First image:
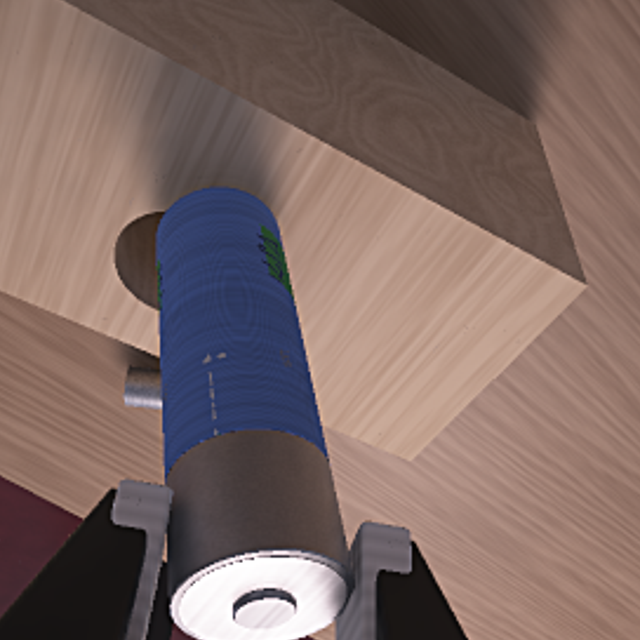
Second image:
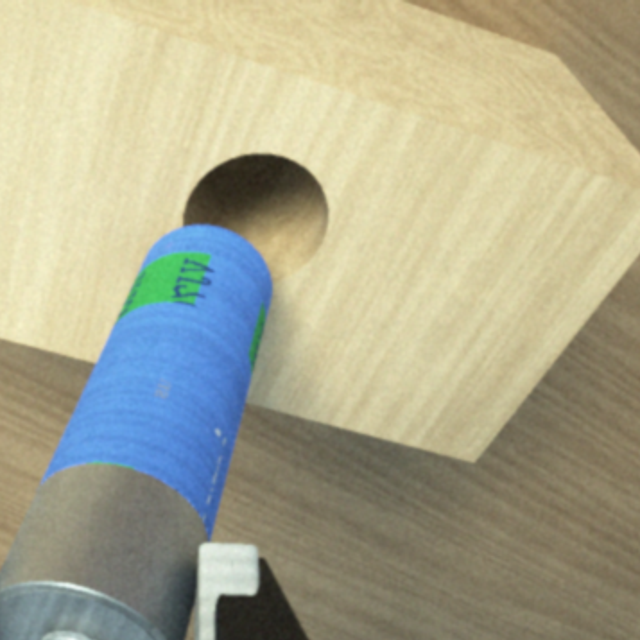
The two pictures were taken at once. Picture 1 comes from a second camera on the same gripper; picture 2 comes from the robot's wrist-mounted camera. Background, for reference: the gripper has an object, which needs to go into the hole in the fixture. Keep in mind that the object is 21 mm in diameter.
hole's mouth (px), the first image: [175, 266]
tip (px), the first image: [218, 241]
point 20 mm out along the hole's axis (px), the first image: [155, 338]
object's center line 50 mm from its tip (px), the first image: [246, 467]
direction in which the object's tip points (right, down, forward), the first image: [-0.14, -0.75, 0.65]
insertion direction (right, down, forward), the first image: [0.06, -0.73, 0.68]
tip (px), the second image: [206, 284]
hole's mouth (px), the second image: [255, 223]
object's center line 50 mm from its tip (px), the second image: [125, 511]
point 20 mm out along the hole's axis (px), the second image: [261, 295]
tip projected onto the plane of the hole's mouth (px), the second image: [206, 274]
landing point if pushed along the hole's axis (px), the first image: [220, 231]

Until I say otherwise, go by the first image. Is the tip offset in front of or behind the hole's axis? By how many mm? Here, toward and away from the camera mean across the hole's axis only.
in front, 10 mm

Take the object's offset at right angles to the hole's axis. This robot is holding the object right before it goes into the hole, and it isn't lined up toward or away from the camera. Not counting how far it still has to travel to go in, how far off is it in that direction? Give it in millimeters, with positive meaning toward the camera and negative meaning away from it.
+10 mm

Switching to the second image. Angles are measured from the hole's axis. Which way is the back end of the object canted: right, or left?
It's canted left.
